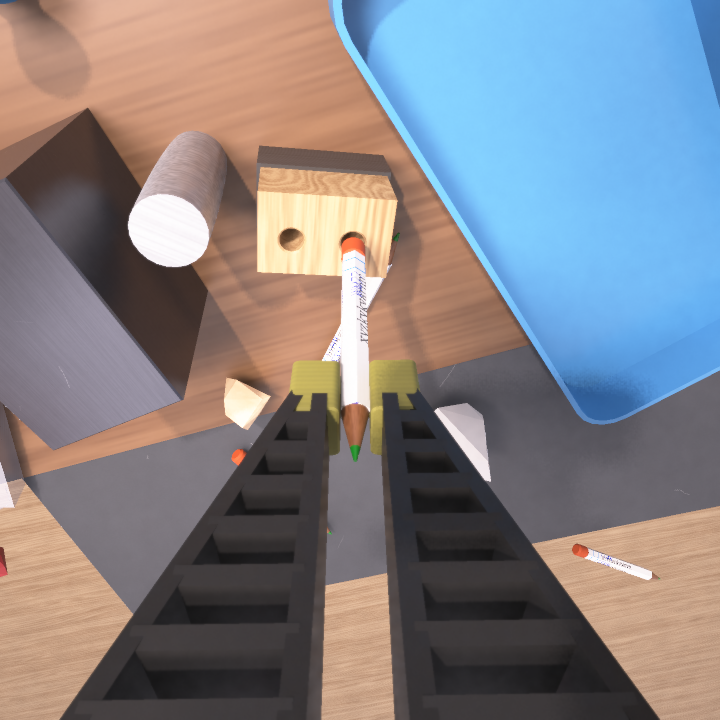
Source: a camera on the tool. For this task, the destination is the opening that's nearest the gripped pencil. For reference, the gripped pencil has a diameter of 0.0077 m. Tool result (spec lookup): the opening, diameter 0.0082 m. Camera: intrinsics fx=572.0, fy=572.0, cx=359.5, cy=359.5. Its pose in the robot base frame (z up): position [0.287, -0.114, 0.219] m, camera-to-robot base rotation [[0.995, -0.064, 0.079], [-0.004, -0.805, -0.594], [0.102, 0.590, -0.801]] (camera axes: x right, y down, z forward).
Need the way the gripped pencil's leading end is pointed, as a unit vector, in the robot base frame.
[0.09, 0.09, -0.99]
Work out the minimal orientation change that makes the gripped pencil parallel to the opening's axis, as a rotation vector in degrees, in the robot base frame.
[-5, 5, 0]
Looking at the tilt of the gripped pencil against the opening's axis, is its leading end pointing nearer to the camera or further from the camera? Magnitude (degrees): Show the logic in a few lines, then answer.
If it were straight, the gripped pencil would be seen about 26° from end-on
It's seen about 31° from end-on
Its back end leans 31 - 26 = 5° further from the camera, so its leading end points nearer to the camera
Answer: 5° nearer
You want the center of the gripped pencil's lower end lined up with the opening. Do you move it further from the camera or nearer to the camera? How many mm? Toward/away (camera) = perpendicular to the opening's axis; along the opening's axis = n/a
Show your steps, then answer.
Leading end at (353, 246), opening at (352, 244)
Gap along the axis ≈ 5.2 mm
Pushed straight in, it lands at (351, 239)
Its miss has a component of 4.5 px nearer to the camera
Scale that way ≈ 2.79 px/mm
Offset = 4.5 / 2.79 = 1.6 mm
Answer: 1.6 mm further
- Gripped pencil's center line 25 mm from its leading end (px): (353, 291)
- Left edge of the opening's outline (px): (340, 246)
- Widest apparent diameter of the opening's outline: 25 px
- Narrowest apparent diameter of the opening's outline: 22 px
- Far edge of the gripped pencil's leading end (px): (354, 253)
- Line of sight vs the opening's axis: 25°
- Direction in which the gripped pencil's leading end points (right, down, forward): [-0.01, -0.67, 0.75]
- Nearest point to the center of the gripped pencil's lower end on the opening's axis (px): (354, 250)
